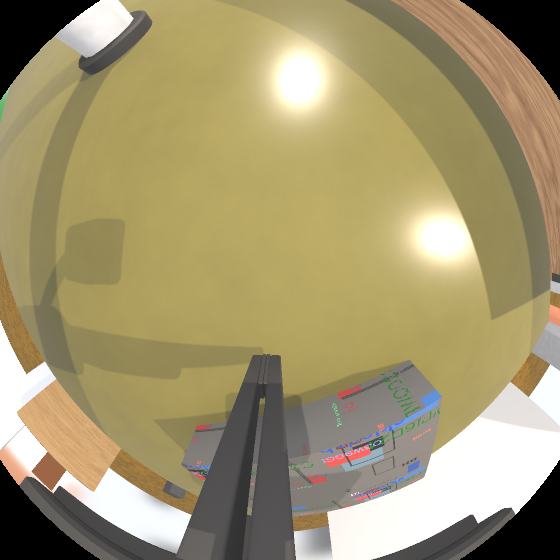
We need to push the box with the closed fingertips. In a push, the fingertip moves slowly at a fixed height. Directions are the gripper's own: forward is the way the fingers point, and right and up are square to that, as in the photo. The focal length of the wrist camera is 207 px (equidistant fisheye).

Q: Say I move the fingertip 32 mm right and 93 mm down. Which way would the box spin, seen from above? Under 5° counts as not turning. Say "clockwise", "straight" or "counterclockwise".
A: straight
